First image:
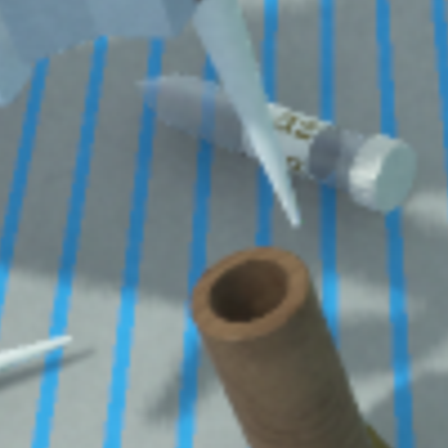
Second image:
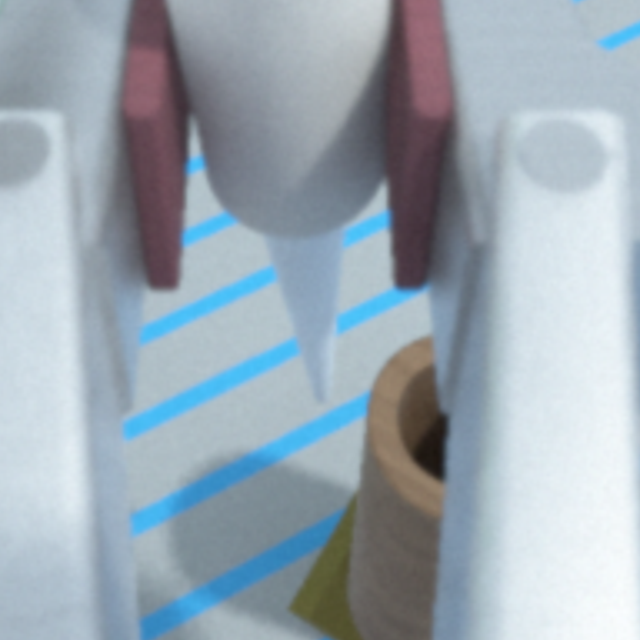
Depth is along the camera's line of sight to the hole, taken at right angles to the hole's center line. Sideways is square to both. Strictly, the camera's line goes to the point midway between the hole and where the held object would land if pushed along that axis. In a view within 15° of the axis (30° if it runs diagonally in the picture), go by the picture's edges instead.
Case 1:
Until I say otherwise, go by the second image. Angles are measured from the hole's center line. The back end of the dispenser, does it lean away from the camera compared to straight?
No
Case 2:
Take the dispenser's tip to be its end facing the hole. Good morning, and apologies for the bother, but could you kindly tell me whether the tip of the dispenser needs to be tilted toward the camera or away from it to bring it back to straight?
Toward
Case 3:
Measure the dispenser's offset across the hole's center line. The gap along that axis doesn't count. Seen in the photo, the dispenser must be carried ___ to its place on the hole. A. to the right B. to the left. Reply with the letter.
A
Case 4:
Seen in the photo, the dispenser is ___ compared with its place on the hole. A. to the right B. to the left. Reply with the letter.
B
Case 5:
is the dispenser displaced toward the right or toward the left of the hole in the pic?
toward the left
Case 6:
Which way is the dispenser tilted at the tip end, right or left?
Right
